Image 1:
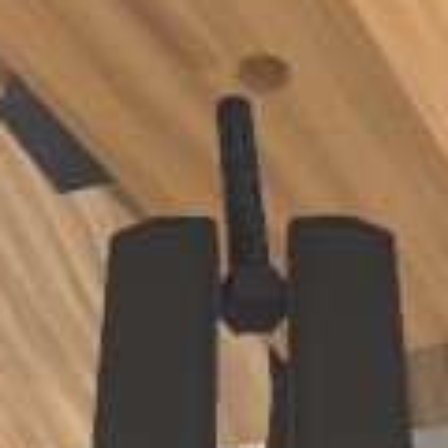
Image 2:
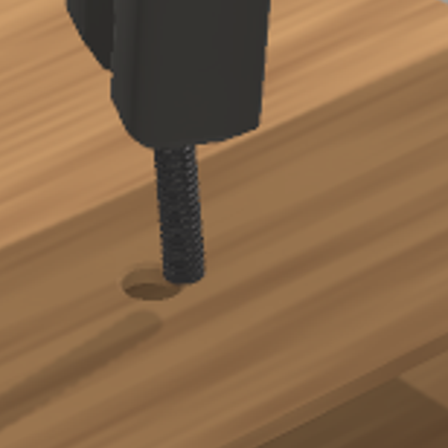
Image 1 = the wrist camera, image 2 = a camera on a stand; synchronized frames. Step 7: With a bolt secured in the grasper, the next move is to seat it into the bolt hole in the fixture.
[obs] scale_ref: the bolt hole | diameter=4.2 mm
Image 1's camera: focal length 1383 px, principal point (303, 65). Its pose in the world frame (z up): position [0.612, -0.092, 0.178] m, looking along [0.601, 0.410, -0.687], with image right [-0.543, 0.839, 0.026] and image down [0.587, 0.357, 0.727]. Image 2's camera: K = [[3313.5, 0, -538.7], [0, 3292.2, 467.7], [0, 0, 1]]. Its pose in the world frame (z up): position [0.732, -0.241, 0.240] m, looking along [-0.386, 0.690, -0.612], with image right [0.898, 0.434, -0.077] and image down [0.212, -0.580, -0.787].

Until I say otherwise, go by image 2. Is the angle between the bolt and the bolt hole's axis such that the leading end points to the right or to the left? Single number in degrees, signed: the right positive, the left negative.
+7.0
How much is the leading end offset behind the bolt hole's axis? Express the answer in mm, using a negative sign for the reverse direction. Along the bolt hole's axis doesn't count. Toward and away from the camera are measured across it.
-1.7
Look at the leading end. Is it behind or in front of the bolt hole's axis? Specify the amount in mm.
1.7 mm in front
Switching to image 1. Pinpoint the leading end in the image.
(233, 106)
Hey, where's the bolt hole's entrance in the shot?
(262, 75)
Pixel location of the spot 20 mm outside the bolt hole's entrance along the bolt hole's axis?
(263, 282)
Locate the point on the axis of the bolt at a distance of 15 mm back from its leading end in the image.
(247, 246)
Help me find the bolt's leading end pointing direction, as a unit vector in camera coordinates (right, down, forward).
[-0.11, -0.65, 0.75]
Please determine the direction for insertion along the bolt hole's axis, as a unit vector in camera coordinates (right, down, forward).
[-0.03, -0.73, 0.69]
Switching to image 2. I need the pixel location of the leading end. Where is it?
(184, 275)
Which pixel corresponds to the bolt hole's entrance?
(150, 281)
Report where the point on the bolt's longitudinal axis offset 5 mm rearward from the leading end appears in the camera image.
(179, 214)
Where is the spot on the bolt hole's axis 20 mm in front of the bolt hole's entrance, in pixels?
(165, 40)
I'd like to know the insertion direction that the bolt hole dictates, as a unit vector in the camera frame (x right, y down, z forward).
[0.08, 0.79, 0.61]
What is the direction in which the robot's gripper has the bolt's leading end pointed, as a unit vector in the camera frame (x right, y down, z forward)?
[0.19, 0.81, 0.55]
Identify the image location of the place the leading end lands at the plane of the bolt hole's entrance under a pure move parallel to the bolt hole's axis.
(183, 296)
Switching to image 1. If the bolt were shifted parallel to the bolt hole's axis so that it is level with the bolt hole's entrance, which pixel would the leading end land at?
(233, 89)
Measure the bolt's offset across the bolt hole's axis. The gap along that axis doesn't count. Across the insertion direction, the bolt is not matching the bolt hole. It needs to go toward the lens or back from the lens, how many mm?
Toward the lens, 1.7 mm.
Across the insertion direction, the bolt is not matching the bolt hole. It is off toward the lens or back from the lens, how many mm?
Back from the lens, 1.7 mm.
